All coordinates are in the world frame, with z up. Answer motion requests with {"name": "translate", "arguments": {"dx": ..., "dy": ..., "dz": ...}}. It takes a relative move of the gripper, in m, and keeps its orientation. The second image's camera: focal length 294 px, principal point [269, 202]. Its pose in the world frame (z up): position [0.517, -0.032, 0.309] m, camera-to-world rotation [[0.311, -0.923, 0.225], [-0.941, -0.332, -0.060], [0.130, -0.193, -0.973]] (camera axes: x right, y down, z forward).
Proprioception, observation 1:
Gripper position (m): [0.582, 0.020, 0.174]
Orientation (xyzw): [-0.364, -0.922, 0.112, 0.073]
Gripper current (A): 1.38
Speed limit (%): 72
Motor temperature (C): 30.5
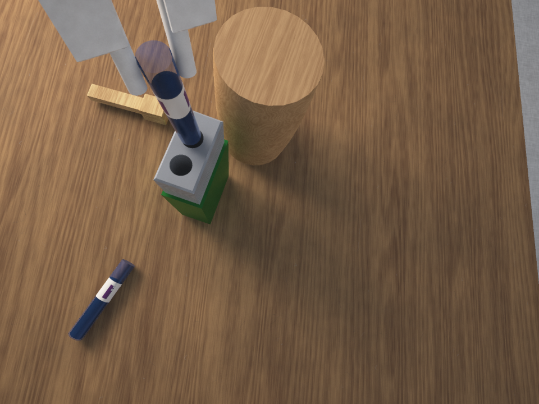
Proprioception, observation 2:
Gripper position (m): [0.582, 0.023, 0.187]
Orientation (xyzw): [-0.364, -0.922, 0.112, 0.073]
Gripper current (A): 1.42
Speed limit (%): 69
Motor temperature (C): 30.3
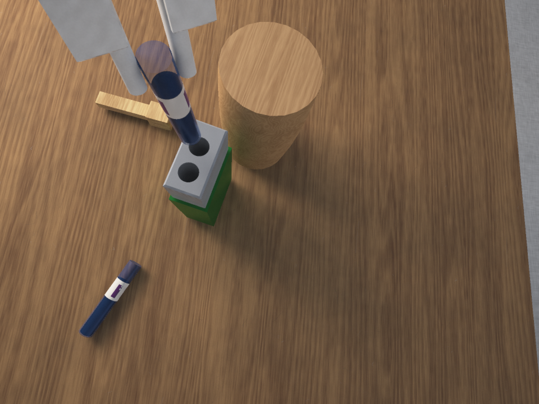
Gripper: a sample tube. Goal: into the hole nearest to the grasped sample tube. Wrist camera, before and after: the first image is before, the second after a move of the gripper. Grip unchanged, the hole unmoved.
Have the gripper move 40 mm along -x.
{"name": "translate", "arguments": {"dx": -0.040, "dy": 0.000, "dz": 0.000}}
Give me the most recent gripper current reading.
1.42 A
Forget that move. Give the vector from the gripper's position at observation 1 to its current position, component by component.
[0.000, 0.003, 0.013]
